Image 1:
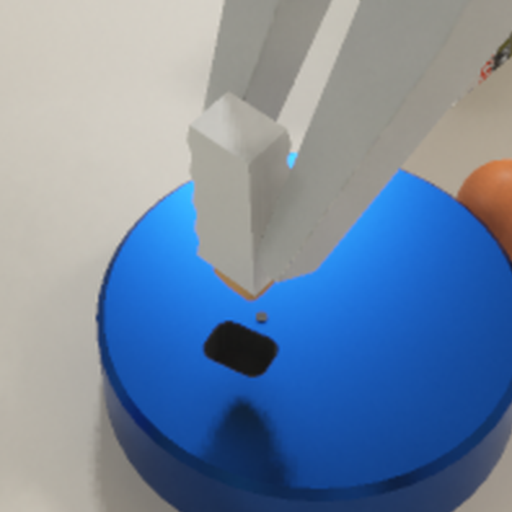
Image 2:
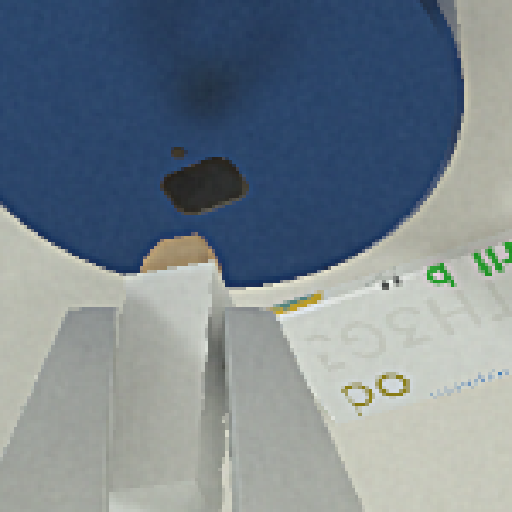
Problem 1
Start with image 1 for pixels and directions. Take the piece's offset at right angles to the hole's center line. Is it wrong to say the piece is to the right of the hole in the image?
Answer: No
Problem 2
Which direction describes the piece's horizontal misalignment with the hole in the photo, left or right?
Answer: Right
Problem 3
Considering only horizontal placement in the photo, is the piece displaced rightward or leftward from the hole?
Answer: It's displaced rightward.
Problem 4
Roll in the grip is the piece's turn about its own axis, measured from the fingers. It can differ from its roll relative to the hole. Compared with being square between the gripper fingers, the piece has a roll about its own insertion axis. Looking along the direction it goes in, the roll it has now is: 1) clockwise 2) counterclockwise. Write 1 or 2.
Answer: 2
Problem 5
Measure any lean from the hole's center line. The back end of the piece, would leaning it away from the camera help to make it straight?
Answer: Yes
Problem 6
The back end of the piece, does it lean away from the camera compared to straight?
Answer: No
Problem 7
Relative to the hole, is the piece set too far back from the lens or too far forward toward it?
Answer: Too far back from the lens, 2.3 mm.
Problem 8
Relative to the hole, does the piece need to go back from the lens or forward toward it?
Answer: Forward toward the lens, 2.3 mm.
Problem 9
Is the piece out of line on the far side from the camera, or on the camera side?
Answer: On the far side from the camera, 2.3 mm.
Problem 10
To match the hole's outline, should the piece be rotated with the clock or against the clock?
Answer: against
